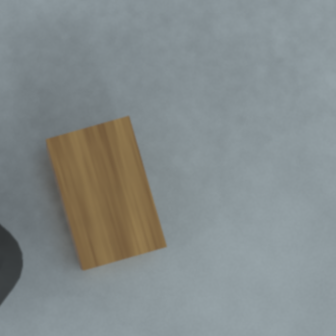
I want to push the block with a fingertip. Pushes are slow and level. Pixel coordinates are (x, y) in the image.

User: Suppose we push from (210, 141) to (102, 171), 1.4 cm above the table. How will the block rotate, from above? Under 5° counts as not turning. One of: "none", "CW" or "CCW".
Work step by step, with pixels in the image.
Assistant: In the image, it goes mostly left.
The center of mass is at (103, 195).
The push's line passes above the center of mass.
Pushing left, above the center of mass, turns it counterclockwise.
Answer: CCW
